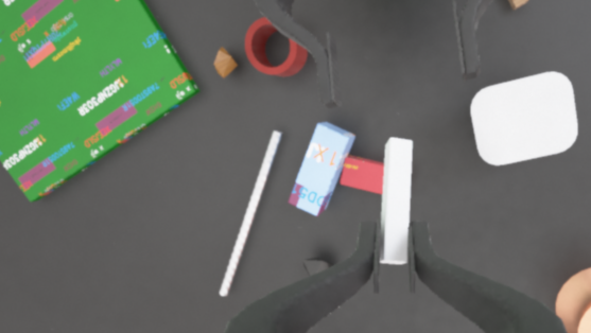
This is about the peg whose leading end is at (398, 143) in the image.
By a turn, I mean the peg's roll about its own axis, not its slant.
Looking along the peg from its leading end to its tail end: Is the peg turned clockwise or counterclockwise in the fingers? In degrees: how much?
14.8° counterclockwise
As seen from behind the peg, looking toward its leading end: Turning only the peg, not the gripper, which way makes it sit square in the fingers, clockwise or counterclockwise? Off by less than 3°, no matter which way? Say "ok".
Counterclockwise
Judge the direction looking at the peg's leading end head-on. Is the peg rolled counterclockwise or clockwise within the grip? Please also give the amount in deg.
14.8° counterclockwise
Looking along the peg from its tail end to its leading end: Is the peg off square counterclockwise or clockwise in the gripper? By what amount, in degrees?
14.8° clockwise
